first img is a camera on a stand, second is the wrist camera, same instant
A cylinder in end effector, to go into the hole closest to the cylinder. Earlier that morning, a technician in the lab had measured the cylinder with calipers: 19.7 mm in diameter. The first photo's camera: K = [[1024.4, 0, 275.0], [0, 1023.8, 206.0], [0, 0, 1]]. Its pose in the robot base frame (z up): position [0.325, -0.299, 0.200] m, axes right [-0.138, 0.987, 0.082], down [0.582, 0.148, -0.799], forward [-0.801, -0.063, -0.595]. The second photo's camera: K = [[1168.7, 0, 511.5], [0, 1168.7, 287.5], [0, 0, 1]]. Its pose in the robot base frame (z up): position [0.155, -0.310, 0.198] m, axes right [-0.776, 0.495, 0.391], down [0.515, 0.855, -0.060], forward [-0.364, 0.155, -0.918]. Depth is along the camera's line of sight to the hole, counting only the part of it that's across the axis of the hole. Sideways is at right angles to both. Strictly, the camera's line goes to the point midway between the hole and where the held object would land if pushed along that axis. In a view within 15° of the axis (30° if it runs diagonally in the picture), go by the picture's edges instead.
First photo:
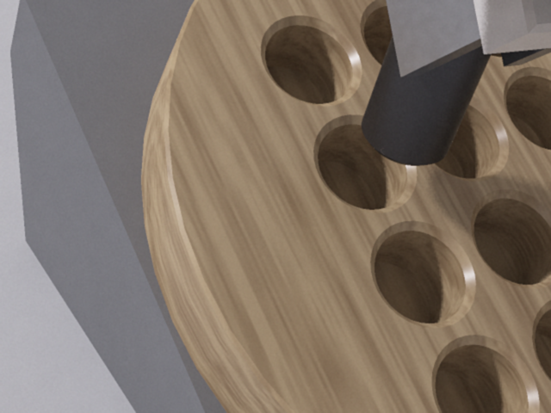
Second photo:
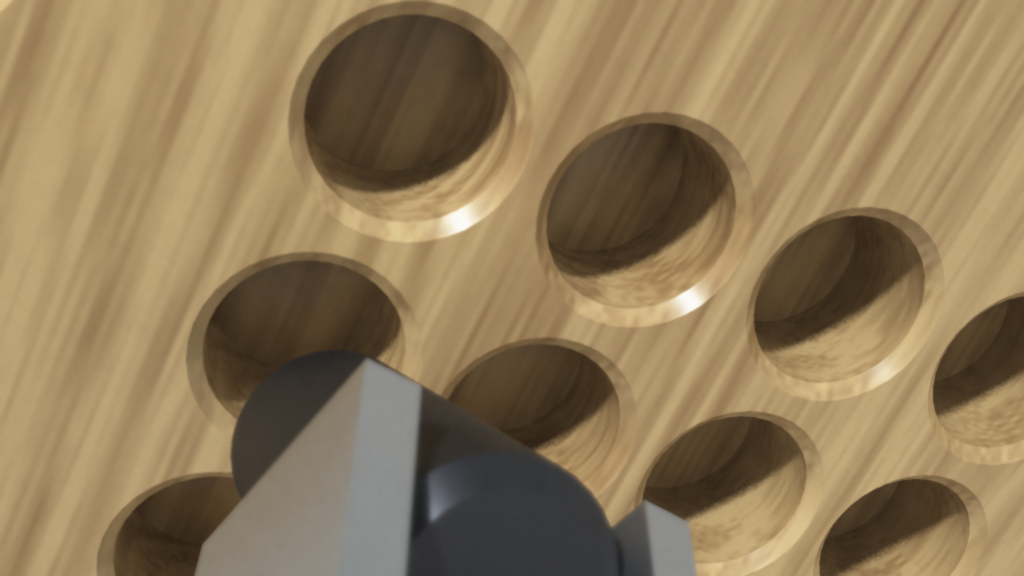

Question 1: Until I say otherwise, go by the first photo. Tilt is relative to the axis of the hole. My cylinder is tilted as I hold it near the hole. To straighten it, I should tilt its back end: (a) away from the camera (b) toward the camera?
b
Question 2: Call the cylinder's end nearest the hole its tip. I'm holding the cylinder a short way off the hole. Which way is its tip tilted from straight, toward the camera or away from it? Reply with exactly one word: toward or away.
toward
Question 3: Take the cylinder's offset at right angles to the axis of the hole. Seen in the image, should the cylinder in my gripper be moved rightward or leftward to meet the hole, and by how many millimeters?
Leftward, 3 mm
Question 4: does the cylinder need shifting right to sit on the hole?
no
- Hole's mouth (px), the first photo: (365, 162)
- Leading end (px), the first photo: (402, 141)
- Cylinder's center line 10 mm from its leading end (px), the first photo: (417, 105)
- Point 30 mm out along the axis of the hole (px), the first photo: (424, 92)
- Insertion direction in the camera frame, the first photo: [-0.32, 0.44, 0.84]
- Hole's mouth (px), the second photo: (306, 359)
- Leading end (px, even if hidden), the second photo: (326, 443)
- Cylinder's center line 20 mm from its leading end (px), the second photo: (385, 498)
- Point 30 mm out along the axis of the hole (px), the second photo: (324, 518)
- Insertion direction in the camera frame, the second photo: [-0.21, -0.40, 0.89]
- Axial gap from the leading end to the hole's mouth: 1.3 cm
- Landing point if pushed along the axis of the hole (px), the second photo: (318, 383)
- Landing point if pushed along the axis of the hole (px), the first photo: (378, 168)
